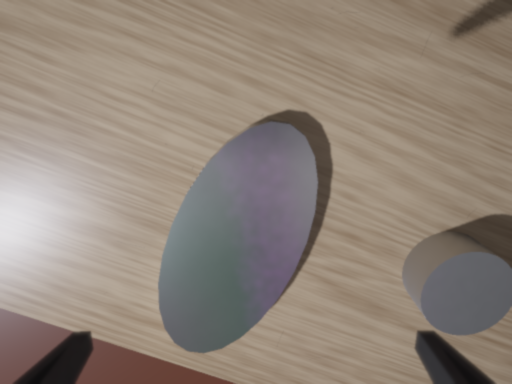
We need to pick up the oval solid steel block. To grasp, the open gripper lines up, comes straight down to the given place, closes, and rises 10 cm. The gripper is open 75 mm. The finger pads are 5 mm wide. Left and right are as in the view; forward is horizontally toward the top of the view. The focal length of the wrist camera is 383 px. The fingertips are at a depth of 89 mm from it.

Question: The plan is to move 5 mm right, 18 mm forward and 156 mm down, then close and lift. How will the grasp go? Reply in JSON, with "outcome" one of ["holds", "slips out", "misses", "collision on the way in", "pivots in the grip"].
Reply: {"outcome": "slips out"}

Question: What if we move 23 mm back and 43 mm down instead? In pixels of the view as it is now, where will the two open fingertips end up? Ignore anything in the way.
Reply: (149, 312) and (359, 312)

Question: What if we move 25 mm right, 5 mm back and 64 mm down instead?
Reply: (222, 243) and (411, 243)

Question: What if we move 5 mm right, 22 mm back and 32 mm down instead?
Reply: (154, 330) and (382, 330)

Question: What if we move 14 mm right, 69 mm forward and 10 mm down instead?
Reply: (136, 20) and (505, 20)
